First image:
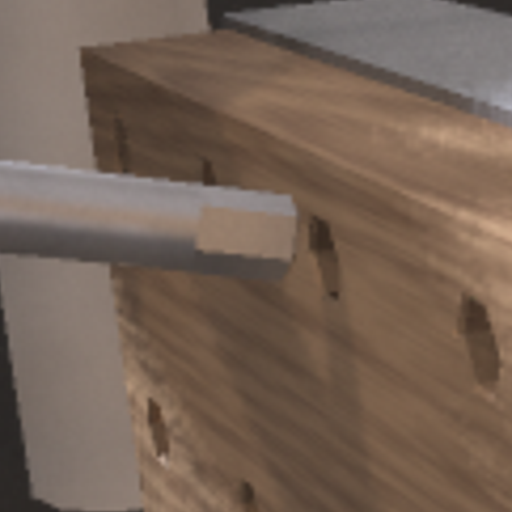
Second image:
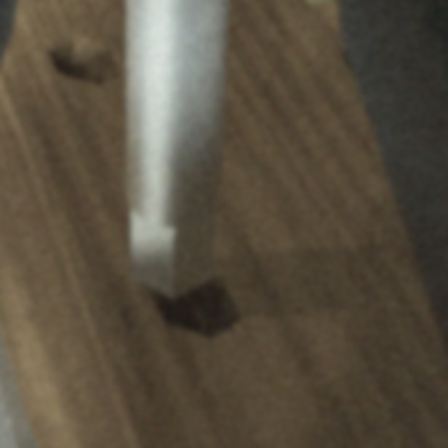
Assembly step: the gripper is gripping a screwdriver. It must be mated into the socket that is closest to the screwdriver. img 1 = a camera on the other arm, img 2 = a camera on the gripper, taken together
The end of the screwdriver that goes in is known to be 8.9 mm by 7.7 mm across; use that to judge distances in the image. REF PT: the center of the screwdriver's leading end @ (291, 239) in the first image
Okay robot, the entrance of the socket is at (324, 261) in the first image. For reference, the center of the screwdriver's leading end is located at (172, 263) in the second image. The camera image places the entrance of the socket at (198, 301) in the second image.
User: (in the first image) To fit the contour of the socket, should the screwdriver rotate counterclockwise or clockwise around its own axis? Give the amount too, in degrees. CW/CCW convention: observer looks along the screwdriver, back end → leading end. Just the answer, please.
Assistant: 18.4° counterclockwise

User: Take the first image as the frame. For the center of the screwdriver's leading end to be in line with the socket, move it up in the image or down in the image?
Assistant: down

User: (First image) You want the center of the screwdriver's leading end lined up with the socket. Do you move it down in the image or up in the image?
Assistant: down

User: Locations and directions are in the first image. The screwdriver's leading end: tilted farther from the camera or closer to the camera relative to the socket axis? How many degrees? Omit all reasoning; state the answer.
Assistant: 2.8° closer

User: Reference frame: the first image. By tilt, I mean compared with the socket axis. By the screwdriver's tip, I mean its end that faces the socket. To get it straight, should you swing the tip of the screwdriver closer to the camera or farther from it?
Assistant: farther

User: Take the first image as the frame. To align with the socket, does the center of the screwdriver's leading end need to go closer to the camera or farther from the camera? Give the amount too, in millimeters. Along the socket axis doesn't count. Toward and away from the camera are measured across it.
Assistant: 2.0 mm farther

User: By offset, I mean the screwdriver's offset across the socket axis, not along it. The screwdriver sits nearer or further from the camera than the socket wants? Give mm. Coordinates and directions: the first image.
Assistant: Nearer, 2.0 mm.
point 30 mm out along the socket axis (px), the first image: (22, 316)
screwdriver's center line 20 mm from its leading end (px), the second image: (175, 112)
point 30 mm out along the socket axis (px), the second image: (277, 39)
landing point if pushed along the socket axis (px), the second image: (164, 293)
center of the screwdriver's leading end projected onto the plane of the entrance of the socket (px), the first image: (325, 233)

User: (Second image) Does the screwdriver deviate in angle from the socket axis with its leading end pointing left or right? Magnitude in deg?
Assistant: 10.0° right

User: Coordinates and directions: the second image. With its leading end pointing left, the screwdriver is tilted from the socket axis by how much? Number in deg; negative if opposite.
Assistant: -10.0
